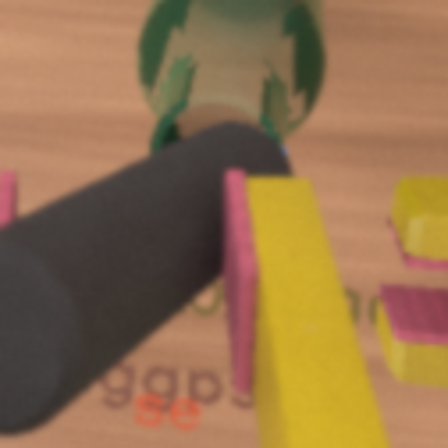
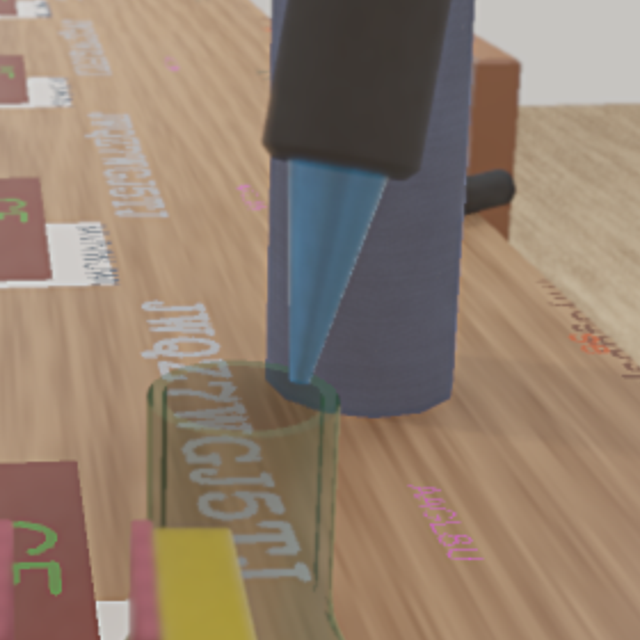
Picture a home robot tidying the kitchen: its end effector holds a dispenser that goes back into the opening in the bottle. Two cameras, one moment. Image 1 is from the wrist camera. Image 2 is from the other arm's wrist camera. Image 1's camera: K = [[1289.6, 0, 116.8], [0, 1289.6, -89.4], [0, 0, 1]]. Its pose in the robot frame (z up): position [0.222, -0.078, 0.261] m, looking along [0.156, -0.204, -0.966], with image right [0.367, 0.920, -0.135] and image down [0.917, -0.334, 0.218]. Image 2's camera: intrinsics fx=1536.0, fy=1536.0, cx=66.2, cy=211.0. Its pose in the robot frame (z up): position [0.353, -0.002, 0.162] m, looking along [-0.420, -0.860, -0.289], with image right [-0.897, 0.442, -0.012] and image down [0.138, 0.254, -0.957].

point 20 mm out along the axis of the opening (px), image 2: (247, 187)
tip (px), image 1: (281, 152)
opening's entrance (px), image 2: (242, 396)
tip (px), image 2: (298, 382)
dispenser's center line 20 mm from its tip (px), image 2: (340, 152)
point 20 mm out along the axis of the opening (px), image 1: (205, 227)
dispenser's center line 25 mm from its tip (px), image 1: (220, 192)

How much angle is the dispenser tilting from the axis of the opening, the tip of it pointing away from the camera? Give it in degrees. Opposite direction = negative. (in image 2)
-17

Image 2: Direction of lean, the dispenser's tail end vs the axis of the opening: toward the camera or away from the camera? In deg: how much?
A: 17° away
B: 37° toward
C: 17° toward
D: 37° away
A

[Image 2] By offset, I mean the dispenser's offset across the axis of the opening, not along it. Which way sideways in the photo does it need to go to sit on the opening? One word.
left

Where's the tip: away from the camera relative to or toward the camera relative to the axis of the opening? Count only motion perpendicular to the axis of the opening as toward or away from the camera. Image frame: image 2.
toward
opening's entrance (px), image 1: (216, 157)

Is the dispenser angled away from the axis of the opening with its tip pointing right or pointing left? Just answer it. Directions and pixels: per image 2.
left

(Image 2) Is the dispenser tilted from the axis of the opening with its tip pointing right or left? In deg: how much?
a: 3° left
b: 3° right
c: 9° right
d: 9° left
d
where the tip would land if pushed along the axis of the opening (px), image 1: (282, 137)
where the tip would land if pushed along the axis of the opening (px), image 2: (296, 434)

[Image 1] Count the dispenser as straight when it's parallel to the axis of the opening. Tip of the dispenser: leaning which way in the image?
Right
